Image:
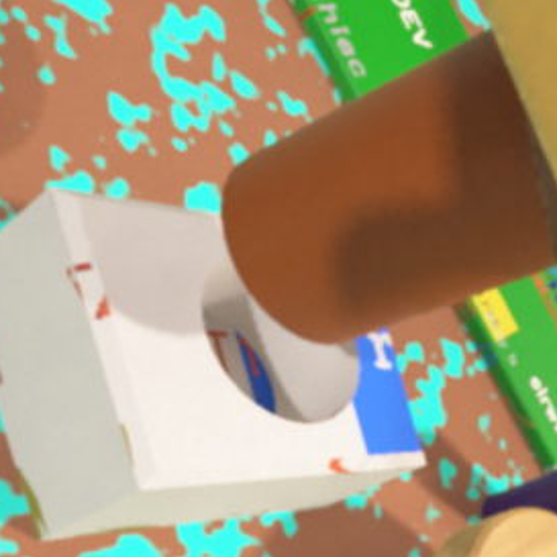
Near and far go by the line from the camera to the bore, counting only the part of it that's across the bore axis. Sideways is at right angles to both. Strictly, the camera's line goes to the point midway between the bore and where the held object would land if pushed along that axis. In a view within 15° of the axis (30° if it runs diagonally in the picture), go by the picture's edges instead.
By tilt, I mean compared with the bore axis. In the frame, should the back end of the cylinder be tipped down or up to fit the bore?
up

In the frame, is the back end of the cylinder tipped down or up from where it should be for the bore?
down

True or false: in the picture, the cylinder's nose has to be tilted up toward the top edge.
False

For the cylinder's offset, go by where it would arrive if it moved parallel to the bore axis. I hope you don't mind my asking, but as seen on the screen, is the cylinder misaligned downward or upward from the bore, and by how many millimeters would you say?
Upward, 8.0 mm

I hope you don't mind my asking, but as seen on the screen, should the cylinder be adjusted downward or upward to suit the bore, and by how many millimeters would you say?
Downward, 8.0 mm

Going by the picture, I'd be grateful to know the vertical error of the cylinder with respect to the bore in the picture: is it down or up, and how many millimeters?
Up, 8.0 mm

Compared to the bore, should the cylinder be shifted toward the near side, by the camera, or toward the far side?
Toward the far side, 5.6 mm.
